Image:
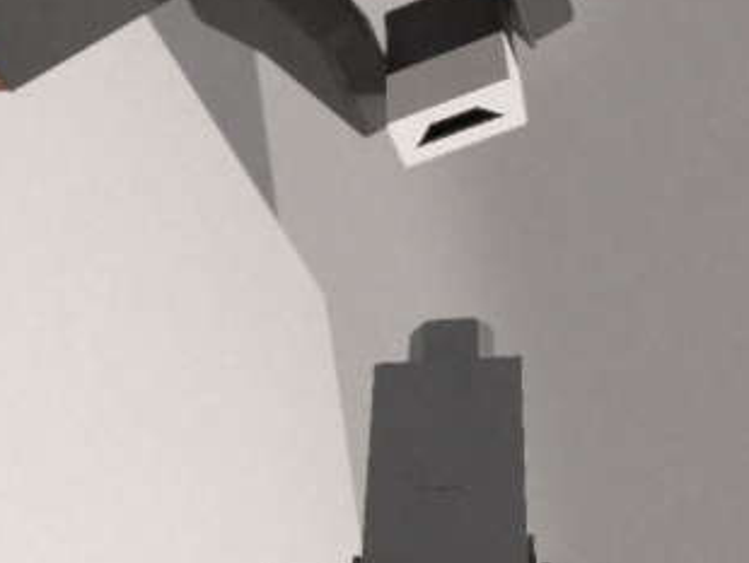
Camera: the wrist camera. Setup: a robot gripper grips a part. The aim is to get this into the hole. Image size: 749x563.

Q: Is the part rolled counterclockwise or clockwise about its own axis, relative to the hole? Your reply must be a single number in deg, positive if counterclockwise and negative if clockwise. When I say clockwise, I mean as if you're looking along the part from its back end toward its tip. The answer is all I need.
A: -16.2

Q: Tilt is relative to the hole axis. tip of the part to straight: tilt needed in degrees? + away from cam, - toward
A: +2.0°

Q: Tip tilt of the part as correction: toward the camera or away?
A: As correction, the tip should be tilted 2.0° away from the camera.

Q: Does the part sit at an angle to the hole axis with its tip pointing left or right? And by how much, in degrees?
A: 3.4 deg right

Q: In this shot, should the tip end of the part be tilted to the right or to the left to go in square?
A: It should be tilted to the left.

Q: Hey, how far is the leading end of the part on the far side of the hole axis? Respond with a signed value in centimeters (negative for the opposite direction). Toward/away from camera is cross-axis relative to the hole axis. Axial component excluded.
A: 0.2

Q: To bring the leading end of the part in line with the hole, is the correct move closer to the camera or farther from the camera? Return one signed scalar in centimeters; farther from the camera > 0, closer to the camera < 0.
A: -0.2
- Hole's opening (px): (456, 123)
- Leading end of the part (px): (451, 323)
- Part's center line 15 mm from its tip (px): (449, 444)
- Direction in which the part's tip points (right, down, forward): [0.07, -0.75, 0.66]

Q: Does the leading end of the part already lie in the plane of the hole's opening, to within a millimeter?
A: No
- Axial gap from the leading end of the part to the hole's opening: 2.9 cm
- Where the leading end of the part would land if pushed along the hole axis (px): (438, 145)
